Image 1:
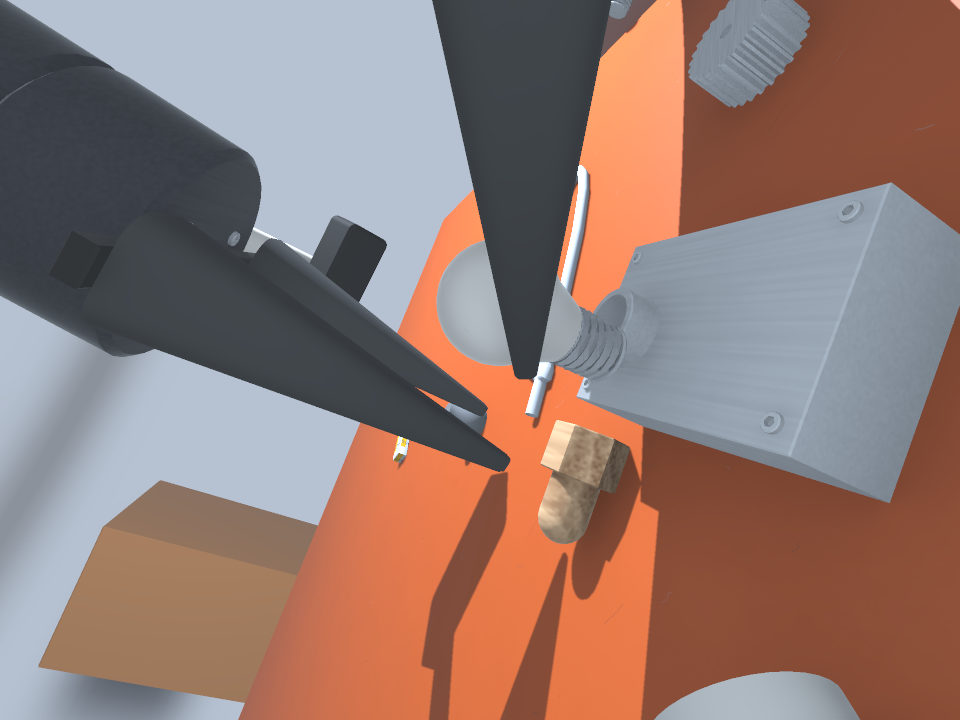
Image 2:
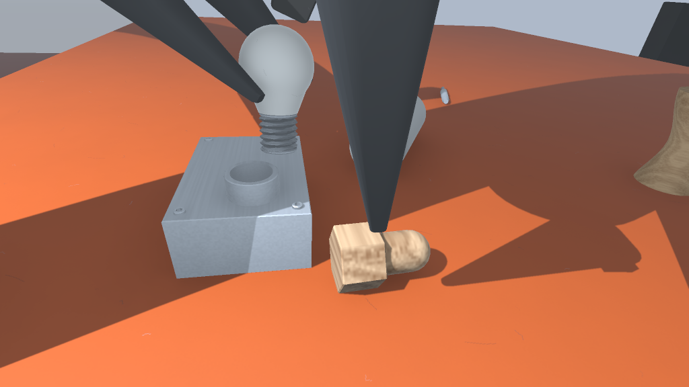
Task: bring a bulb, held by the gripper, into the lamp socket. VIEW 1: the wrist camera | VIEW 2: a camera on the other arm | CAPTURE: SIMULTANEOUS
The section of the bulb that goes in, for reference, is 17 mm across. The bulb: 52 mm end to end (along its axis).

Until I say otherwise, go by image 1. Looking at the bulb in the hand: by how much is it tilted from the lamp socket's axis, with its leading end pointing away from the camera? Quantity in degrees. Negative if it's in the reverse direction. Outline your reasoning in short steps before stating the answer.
If it were straight, the bulb would be seen about 60° from end-on
It's seen about 51° from end-on
Its rear end leans 60 - 51 = 9° towards the camera, so its leading end points away from the camera
=> 9

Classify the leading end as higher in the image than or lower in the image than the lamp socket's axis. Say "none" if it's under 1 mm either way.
Lower

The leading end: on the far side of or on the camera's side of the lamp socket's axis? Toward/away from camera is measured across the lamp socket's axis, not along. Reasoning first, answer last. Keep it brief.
Image 1: leading end at [605, 354], lamp socket at [606, 321]
Image 2: leading end at [279, 149], lamp socket at [251, 171]
Let g be the gap along the axis, d the offset away from image 1's camera, and s the offset downward in image 1
s ≈ 8.7 mm
In image 1 it looks -3.9 mm out along the axis: 0.88 g + 0.47 d - 0.01 s = -3.9
In image 2 it looks 9.1 mm out along the axis: 0.89 g - 0.44 d - 0.14 s = 9.1
Solving: g = 3.9 mm, d = -15.5 mm
=> Camera's side

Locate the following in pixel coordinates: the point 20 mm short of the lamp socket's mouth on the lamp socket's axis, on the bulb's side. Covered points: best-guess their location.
[552, 293]

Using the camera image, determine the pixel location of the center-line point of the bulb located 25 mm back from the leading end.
[535, 320]

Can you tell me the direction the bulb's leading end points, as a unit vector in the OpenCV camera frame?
[0.83, 0.34, 0.45]

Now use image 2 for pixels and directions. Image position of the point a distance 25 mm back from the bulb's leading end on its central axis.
[277, 93]

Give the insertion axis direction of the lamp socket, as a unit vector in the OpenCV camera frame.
[-0.05, 0.85, 0.52]

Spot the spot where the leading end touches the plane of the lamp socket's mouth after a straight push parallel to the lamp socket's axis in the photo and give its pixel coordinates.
[279, 157]

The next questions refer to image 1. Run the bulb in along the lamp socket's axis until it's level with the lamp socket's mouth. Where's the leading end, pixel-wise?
[616, 359]

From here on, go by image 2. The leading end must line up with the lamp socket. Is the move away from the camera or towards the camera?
Towards

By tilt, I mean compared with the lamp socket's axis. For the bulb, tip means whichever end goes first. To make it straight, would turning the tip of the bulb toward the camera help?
No

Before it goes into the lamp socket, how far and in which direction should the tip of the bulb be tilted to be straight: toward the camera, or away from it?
9° away from the camera
